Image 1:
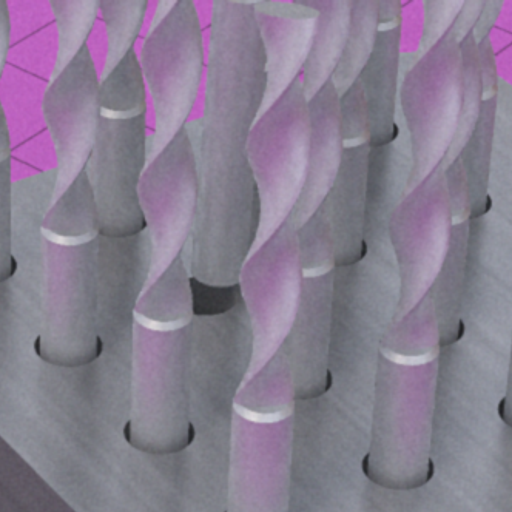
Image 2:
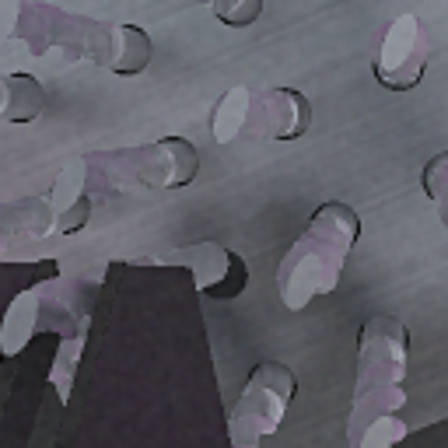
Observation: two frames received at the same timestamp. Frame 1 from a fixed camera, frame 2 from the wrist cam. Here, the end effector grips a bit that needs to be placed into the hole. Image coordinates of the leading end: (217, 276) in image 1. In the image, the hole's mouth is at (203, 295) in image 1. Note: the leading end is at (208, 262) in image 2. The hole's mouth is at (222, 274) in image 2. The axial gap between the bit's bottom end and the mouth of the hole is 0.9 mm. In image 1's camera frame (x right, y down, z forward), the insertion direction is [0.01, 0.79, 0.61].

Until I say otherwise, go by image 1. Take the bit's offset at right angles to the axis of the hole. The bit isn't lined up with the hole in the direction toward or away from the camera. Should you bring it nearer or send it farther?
Nearer
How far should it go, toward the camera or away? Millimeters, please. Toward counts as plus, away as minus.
+2 mm
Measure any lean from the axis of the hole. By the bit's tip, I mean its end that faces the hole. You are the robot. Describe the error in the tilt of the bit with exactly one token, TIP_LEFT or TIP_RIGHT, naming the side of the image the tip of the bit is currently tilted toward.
TIP_LEFT
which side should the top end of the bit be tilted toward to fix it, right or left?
left
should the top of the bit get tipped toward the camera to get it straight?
yes
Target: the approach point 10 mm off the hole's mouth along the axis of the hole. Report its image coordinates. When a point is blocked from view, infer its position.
(208, 194)
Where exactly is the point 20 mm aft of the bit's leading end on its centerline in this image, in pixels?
(236, 61)
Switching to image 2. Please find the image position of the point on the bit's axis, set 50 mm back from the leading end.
(64, 308)
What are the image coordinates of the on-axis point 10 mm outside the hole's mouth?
(208, 287)
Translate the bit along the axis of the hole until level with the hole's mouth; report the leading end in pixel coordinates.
(209, 261)
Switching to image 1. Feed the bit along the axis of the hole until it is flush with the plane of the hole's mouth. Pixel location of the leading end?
(217, 284)
